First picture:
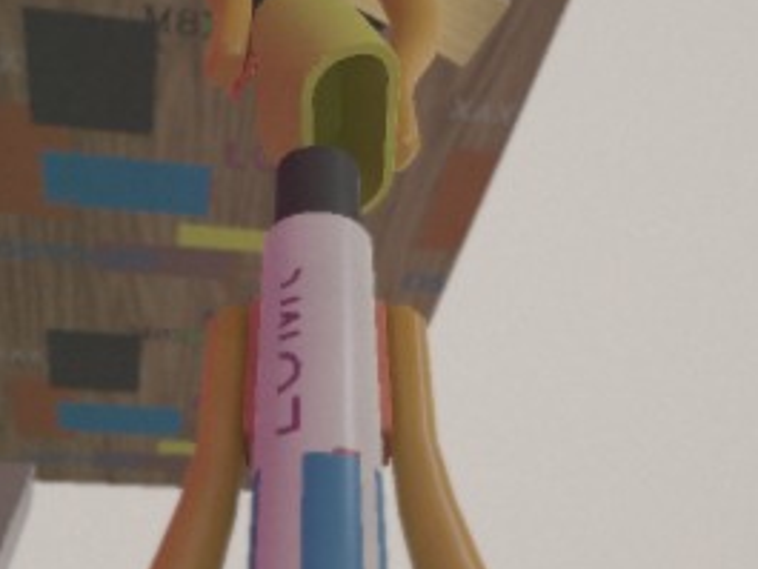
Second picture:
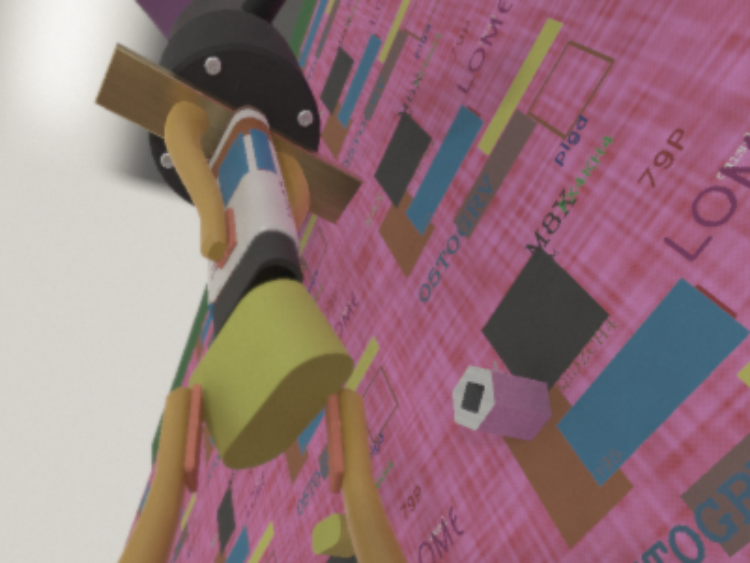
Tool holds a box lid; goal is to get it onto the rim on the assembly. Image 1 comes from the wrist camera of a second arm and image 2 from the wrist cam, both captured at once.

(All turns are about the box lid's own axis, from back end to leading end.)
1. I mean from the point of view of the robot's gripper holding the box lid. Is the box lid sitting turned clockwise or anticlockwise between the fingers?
clockwise
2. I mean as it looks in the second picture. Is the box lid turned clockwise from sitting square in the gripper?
yes
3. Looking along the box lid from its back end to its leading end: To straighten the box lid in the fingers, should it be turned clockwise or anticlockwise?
anticlockwise
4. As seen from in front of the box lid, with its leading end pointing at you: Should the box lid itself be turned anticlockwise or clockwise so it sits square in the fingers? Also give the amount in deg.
33° clockwise
